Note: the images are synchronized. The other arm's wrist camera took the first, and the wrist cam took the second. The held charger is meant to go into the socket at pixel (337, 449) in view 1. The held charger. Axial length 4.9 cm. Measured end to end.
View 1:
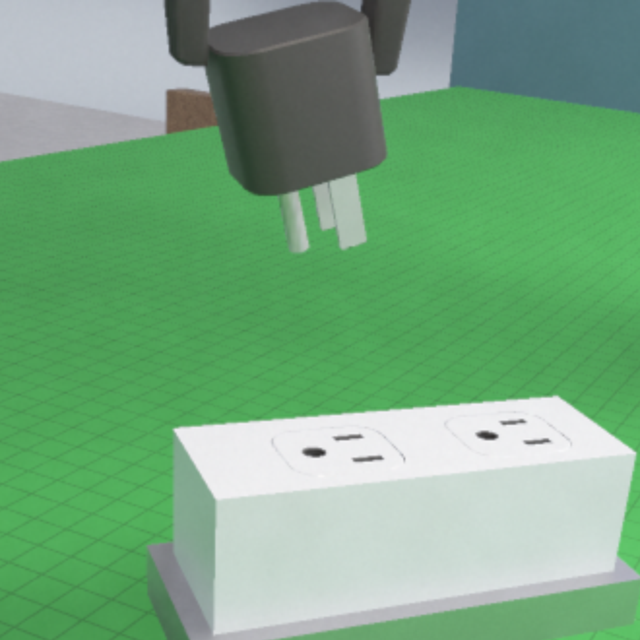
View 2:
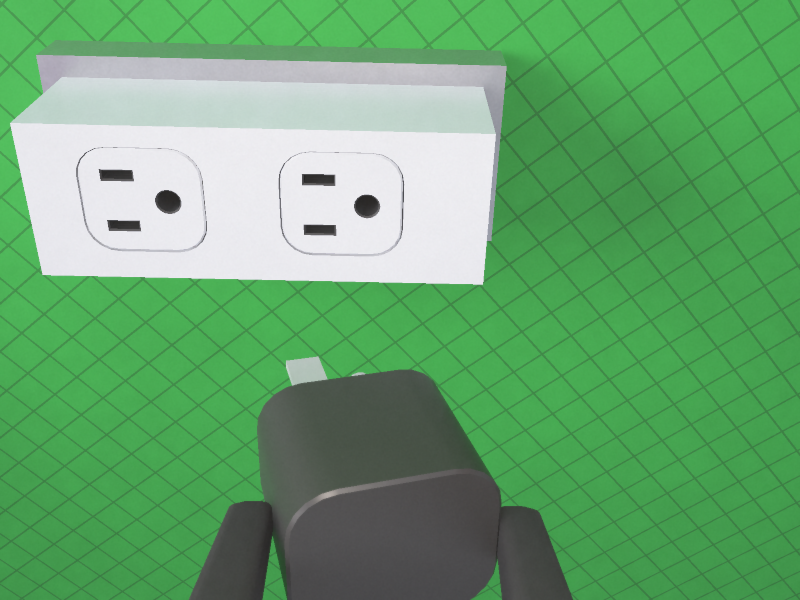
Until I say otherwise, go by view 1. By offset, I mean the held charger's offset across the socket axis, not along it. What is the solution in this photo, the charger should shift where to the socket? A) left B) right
B

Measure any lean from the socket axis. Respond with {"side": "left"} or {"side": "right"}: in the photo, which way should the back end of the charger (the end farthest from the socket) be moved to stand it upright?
{"side": "right"}

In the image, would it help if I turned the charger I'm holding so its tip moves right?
No

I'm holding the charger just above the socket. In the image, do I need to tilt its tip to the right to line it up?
No

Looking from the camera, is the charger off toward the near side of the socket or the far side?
Far side

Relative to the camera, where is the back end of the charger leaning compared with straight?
Toward the camera

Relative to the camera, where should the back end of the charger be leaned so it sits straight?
Away from the camera
